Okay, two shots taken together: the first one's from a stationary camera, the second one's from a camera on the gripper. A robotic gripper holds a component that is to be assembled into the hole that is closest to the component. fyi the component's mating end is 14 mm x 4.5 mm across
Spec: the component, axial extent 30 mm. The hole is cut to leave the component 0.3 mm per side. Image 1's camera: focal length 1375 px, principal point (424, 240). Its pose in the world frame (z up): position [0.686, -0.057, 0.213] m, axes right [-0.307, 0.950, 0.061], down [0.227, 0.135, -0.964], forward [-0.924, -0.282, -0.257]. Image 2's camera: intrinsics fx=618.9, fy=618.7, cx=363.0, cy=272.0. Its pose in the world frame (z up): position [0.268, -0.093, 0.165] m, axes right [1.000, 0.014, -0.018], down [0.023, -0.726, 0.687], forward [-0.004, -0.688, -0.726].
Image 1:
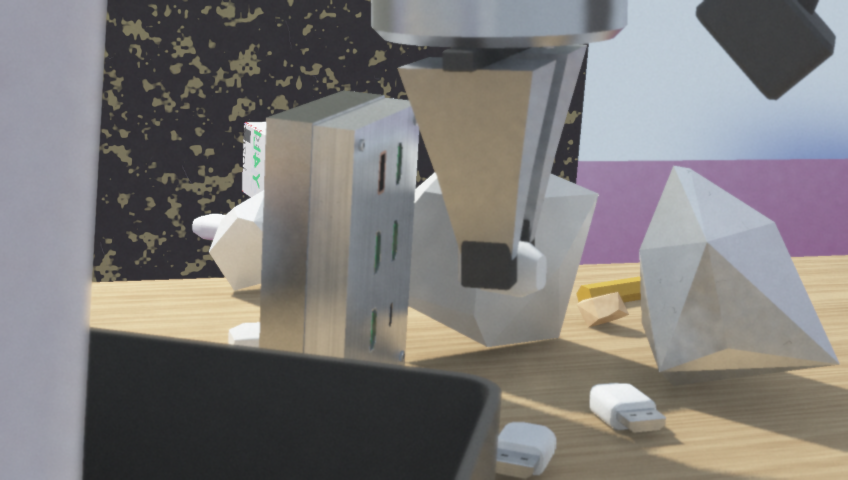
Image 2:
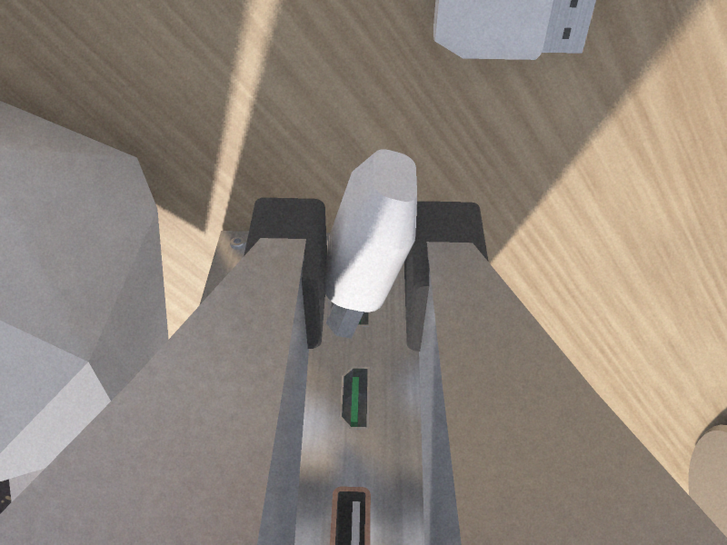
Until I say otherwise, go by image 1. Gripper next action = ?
Tilt the component's rear end 16.1 deg away from the camera, pivoting on its tip. Move the component 0.002 m down in the image and 0.002 m toward the camera. Then push it straight in.
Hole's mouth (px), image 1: (377, 252)
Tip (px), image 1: (461, 259)
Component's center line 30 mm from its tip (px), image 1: (541, 272)
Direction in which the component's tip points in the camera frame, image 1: [-0.83, -0.13, 0.54]
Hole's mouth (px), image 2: (354, 396)
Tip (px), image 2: (340, 305)
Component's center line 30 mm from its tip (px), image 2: (394, 175)
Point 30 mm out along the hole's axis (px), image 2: (355, 295)
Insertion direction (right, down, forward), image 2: [-0.01, 0.73, 0.69]
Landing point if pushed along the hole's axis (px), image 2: (341, 399)
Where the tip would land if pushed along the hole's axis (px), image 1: (380, 247)
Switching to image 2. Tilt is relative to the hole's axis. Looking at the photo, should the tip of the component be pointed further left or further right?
It should be pointed further right.
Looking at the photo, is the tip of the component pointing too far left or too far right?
It's pointing too far left.
